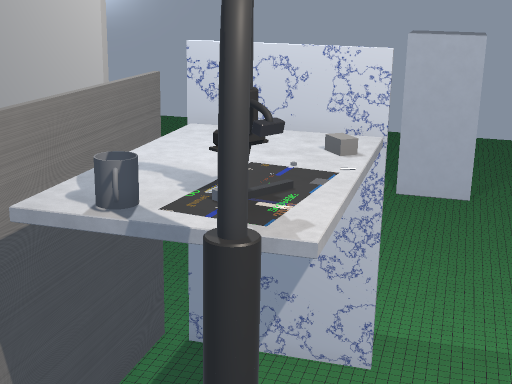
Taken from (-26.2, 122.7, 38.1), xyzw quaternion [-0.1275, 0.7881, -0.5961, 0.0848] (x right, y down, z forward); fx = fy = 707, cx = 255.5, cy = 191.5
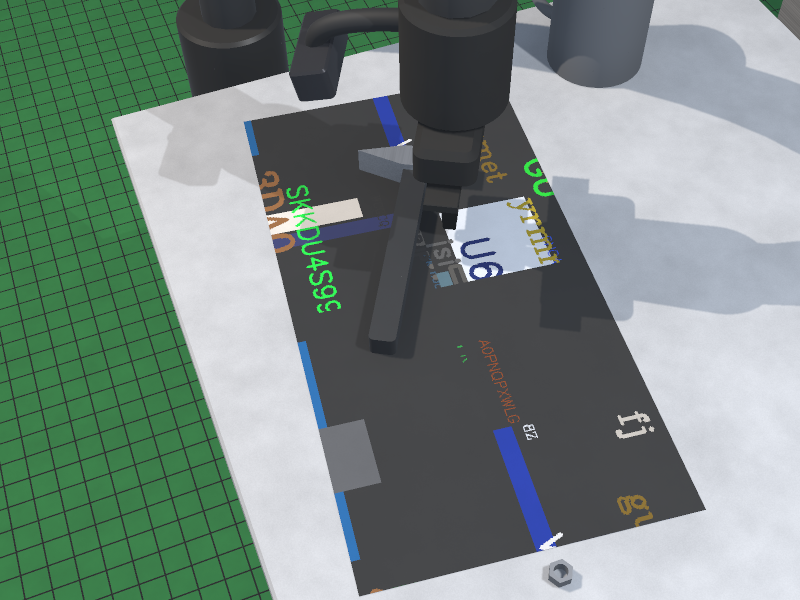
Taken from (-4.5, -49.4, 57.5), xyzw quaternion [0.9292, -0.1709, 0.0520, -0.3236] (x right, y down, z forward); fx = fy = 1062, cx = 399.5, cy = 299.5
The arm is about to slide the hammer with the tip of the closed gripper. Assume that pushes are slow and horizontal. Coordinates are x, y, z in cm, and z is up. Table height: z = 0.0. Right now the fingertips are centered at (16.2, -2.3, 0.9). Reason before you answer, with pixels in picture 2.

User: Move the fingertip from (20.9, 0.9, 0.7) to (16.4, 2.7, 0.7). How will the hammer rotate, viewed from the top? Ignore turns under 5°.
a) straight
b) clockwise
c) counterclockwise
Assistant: Center of mass: (418, 175)
Path: (491, 180) to (427, 179)
Looking along the push, its line passes 0.1 cm left of the center of mass.
That leaves almost no lever to turn it.
Answer: a
